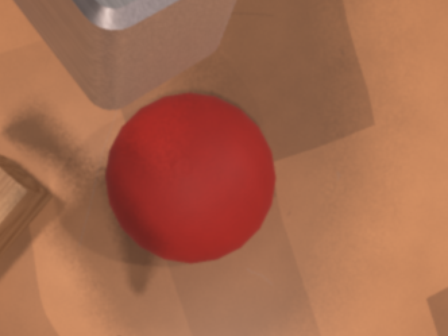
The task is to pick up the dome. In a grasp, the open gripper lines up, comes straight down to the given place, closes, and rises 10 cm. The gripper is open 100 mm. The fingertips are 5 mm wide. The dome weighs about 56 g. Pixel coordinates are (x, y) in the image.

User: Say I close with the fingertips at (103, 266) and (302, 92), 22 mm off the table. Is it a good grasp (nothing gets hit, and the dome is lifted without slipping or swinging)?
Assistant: No
